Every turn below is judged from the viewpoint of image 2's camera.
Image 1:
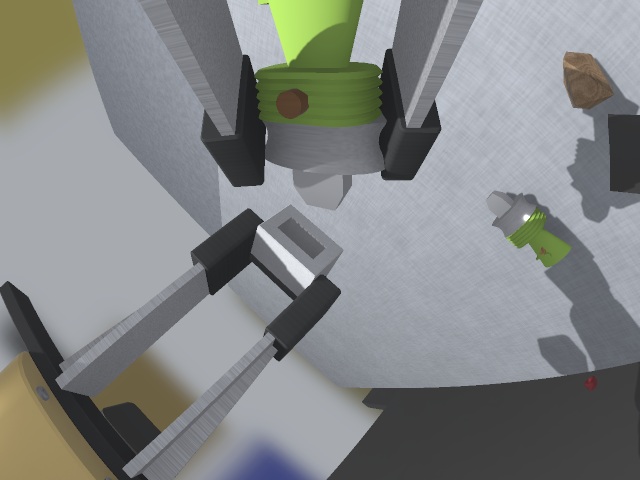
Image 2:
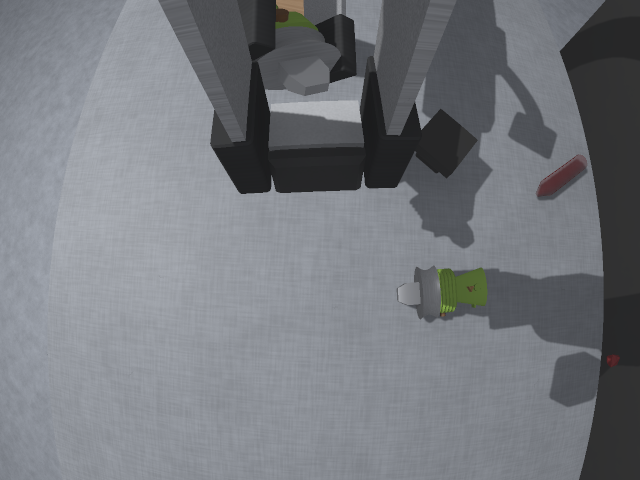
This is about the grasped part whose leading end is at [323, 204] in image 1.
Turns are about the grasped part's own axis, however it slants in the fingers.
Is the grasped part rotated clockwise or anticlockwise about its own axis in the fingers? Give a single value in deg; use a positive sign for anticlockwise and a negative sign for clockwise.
27
